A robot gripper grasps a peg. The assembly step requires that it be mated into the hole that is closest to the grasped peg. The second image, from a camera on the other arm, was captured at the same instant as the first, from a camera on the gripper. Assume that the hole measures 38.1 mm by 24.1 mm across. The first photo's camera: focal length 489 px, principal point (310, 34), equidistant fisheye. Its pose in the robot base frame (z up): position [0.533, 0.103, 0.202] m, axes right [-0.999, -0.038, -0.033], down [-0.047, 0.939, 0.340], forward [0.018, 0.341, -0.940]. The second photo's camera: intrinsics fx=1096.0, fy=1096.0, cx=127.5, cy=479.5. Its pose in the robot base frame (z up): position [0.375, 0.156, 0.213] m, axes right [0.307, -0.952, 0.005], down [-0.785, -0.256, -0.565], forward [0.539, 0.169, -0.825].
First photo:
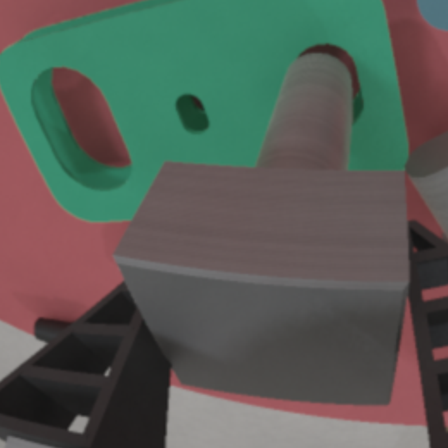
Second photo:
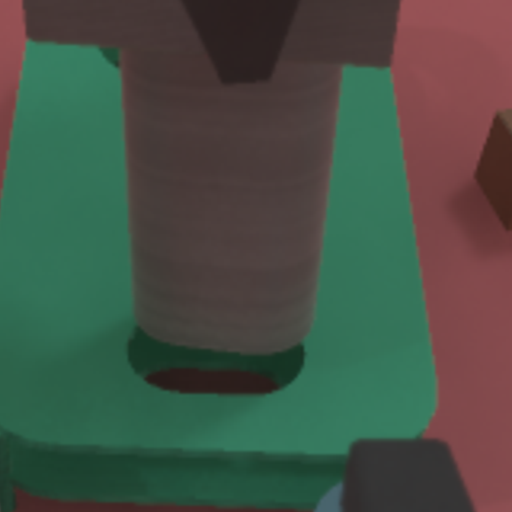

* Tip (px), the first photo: (319, 99)
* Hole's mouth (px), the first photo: (328, 89)
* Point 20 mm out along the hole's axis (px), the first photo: (328, 115)
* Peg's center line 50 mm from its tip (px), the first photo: (300, 192)
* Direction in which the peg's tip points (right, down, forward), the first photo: [0.12, -0.41, 0.91]
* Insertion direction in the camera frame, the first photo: [0.03, -0.34, 0.94]
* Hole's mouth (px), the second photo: (215, 350)
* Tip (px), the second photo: (222, 310)
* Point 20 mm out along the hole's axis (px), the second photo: (222, 283)
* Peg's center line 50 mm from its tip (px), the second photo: (229, 91)
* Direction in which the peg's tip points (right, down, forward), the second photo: [0.04, 0.65, 0.76]
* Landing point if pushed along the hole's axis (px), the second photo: (219, 338)
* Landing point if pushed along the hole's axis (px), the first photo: (319, 89)
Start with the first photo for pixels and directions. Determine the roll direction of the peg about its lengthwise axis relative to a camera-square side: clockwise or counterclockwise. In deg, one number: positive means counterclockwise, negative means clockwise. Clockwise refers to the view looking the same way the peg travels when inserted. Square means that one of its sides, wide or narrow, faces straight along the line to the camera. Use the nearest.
12
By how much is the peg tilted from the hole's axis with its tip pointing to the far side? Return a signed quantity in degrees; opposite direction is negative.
-4
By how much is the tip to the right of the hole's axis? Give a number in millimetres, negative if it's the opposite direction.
-3.4
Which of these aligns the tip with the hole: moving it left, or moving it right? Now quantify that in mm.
Right, 3.4 mm
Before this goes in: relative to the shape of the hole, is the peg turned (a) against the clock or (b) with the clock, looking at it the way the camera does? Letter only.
b
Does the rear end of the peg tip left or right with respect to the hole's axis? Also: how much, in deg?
Left, 5 degrees
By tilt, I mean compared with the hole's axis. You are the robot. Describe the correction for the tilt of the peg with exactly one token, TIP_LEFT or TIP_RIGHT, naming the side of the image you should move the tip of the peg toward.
TIP_LEFT
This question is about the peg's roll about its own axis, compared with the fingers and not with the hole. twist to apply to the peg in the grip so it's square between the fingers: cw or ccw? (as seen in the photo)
ccw
